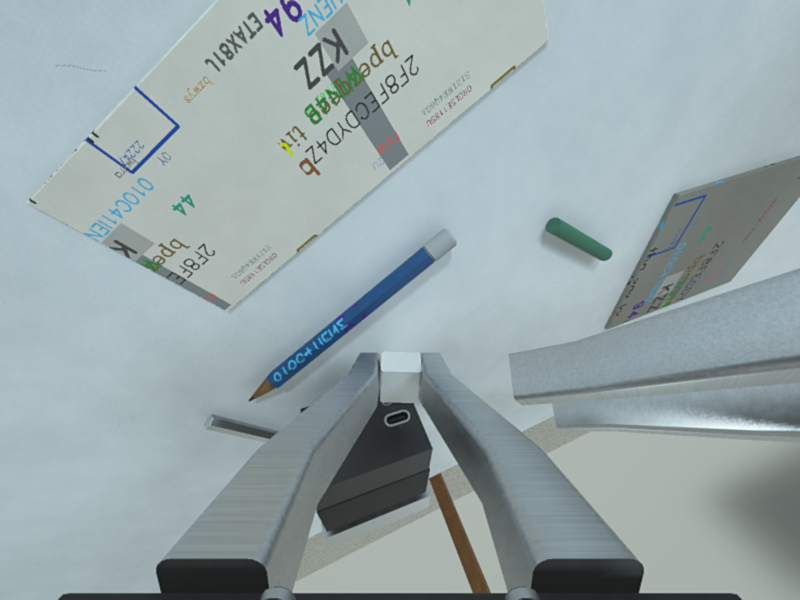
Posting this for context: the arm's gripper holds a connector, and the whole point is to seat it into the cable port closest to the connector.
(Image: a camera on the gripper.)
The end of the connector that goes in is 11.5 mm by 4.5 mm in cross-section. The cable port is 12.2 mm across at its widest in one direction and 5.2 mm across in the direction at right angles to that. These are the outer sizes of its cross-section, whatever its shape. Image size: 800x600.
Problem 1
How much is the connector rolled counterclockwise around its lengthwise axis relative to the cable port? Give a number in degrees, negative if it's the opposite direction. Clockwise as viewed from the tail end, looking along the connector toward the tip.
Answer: -19.3

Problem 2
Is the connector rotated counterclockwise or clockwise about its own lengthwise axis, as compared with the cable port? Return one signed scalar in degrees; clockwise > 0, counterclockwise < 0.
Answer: +19.3

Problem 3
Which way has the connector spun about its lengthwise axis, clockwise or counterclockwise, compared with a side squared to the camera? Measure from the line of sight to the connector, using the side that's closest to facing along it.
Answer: Counterclockwise

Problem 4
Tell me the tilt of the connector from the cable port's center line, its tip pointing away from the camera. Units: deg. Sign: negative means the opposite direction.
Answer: +4.5

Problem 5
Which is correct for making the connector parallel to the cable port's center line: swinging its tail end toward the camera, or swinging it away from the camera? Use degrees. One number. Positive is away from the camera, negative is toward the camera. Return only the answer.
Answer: +4.5

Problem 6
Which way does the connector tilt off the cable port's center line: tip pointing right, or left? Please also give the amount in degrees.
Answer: Left, 2.0°

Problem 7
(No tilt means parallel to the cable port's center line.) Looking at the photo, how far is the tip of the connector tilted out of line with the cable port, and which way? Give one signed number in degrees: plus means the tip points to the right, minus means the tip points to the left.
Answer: -2.0°
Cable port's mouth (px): (397, 418)
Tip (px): (397, 399)
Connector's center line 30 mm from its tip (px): (400, 366)
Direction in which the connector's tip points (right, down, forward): [-0.05, 0.72, 0.69]
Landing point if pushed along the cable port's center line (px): (397, 418)
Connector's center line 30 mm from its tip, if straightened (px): (398, 361)
